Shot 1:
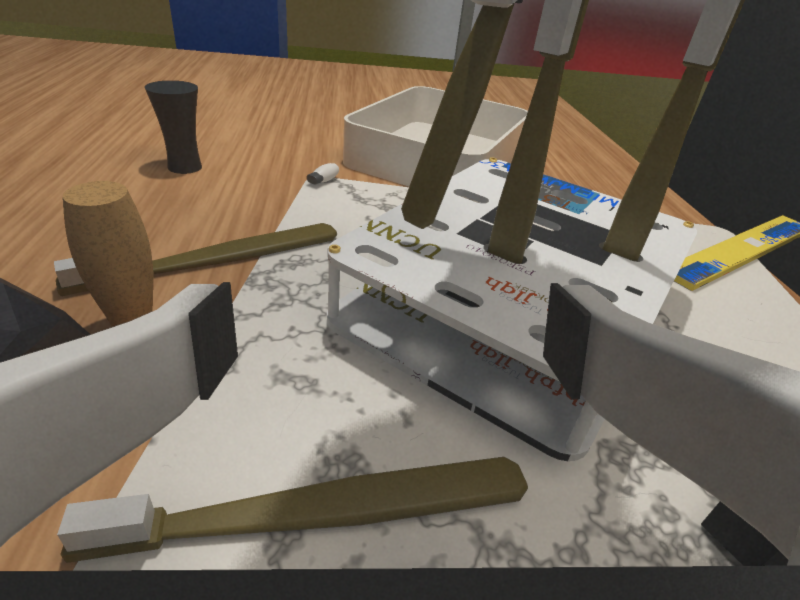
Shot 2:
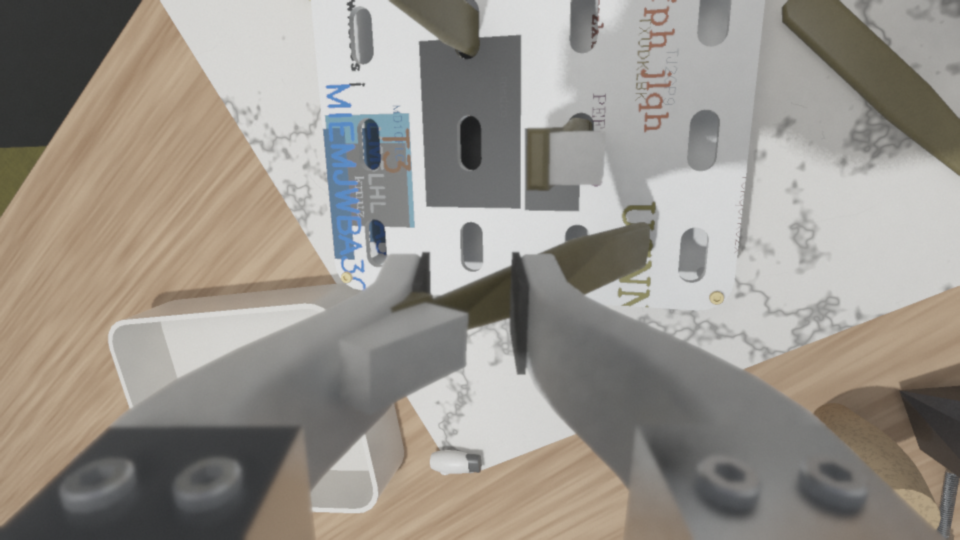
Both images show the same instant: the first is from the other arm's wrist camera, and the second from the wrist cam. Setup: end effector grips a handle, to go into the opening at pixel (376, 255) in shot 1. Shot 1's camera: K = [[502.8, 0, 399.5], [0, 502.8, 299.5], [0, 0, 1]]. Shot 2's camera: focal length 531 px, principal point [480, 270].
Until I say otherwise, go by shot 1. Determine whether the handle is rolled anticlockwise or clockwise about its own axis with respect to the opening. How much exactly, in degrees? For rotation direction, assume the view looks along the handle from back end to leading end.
Clockwise, 2.1°
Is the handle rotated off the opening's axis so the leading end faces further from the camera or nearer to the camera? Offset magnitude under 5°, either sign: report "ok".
Nearer
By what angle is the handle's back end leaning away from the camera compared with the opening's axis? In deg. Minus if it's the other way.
16.0
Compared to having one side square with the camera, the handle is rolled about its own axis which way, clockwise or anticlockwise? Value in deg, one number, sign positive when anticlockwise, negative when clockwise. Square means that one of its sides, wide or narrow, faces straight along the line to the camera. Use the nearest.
-28.1
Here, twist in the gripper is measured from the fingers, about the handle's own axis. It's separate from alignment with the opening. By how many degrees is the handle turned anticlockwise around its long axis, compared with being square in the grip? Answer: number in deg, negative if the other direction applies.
-2.4
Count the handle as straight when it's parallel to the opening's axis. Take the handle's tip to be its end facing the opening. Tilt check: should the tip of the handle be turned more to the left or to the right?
right
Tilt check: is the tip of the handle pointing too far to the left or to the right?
left
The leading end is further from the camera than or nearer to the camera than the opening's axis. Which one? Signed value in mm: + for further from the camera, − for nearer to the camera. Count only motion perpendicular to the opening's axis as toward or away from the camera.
11.8
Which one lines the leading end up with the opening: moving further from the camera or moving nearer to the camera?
Nearer
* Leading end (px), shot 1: [413, 224]
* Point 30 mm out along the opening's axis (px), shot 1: [381, 189]
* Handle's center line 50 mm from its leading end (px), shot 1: [458, 108]
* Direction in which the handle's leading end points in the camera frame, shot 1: [-0.35, 0.88, 0.33]
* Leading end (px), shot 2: [644, 244]
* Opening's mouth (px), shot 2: [693, 255]
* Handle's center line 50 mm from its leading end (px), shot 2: [584, 265]
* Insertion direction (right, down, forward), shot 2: [0.25, -0.25, 0.94]
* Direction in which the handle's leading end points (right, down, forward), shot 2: [0.58, -0.16, 0.80]
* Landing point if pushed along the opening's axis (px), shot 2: [643, 238]
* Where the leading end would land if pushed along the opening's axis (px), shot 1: [411, 245]
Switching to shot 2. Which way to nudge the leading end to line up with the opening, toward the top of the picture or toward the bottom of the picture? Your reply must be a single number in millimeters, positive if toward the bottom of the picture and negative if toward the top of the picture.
5.4
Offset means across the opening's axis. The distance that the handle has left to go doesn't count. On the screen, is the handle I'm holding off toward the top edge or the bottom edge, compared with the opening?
top
